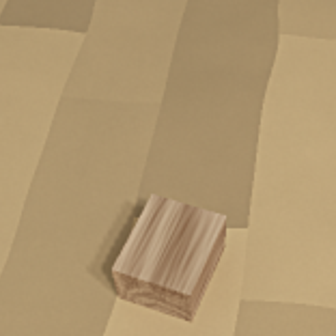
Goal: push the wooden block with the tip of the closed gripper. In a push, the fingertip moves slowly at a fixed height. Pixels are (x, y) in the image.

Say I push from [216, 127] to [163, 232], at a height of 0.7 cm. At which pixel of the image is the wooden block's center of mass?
[171, 257]

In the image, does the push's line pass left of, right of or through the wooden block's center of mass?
Left of it

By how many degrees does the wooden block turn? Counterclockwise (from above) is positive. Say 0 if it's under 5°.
34
